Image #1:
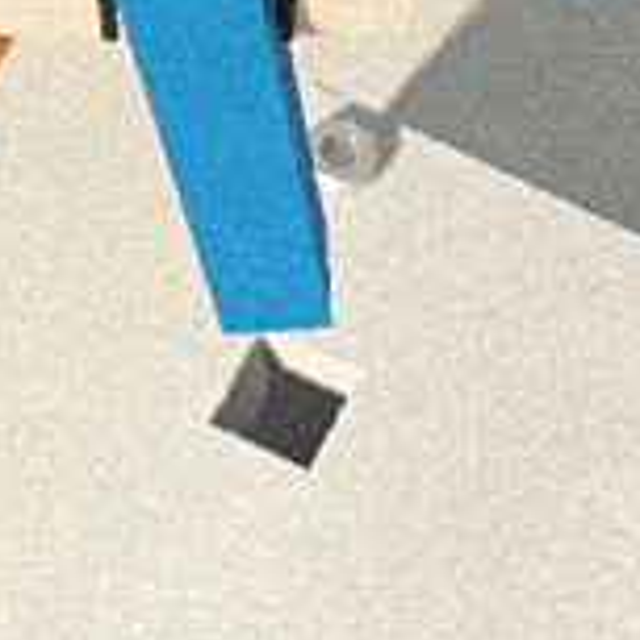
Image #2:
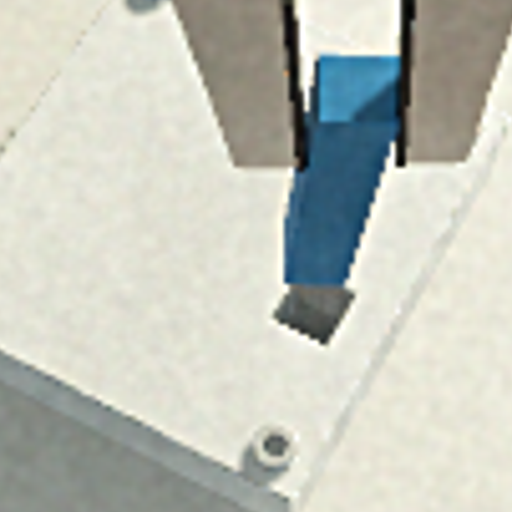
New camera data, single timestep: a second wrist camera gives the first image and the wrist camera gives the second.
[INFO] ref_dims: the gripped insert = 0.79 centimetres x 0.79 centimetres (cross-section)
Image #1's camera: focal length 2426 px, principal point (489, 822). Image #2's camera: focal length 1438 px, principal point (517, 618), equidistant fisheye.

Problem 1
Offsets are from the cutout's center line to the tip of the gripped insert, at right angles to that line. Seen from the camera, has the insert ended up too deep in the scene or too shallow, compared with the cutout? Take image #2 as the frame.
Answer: Too shallow

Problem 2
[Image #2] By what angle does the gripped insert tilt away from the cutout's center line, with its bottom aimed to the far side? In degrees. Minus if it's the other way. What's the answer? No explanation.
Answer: +2

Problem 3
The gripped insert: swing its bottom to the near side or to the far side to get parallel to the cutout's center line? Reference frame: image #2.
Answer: near side

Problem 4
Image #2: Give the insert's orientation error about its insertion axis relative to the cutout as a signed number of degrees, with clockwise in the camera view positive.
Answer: -29°

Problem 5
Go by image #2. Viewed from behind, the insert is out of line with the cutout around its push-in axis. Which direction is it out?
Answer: Counterclockwise

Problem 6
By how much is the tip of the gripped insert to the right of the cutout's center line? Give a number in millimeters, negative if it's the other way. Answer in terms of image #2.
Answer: -0.2

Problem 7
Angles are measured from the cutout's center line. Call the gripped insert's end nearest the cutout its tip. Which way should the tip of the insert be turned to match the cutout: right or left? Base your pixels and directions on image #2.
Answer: Right

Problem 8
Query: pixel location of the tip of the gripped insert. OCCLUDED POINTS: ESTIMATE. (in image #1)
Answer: (275, 283)

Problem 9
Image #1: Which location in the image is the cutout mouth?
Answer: (284, 399)

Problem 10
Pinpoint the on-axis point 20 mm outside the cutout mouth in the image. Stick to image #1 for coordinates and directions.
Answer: (273, 297)

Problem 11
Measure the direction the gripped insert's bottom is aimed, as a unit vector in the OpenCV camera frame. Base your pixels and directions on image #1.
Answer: [0.03, 0.23, 0.97]

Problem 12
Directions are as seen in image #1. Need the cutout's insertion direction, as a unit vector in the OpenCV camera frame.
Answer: [-0.04, 0.20, 0.98]

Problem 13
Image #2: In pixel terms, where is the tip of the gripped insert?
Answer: (314, 256)

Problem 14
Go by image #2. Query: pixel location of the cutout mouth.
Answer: (312, 306)

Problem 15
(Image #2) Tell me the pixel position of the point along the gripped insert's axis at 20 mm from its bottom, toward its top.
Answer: (330, 193)

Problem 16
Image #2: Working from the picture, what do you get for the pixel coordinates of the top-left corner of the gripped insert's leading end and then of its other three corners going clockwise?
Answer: (283, 227), (344, 228), (345, 286), (283, 285)

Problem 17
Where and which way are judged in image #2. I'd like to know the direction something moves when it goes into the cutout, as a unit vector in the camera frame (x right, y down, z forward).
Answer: [-0.15, 0.15, 0.98]

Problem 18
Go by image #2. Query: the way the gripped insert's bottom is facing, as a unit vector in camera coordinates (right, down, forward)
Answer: [-0.22, 0.12, 0.97]

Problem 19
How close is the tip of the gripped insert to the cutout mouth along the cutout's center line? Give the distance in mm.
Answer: 20.2 mm

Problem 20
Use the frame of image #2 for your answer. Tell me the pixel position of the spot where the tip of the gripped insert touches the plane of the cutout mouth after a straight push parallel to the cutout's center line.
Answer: (311, 312)

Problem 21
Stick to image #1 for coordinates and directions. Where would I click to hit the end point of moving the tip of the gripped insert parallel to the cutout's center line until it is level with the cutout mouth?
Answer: (287, 387)

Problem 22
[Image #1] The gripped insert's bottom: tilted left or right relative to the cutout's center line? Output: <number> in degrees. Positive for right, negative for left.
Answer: +4

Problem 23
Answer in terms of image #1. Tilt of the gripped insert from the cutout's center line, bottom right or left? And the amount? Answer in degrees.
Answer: right, 4°
